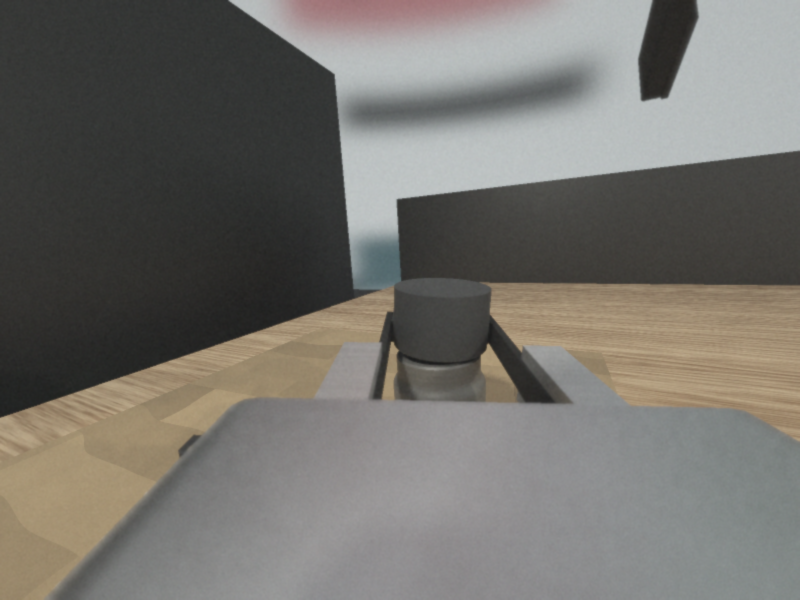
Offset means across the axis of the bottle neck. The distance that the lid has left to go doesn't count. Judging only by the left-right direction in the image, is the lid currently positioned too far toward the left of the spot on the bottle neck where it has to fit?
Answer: No
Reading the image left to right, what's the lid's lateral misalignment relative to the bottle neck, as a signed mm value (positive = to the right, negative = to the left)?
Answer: +1 mm
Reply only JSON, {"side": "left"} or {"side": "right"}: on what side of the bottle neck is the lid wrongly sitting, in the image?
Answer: {"side": "right"}
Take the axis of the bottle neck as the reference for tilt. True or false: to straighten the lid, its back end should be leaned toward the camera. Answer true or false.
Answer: false
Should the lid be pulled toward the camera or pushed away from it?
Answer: pulled
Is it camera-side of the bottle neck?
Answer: No.
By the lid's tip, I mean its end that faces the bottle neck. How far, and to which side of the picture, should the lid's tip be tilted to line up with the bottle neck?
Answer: 4° to the right
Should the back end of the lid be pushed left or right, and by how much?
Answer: Left, 4°
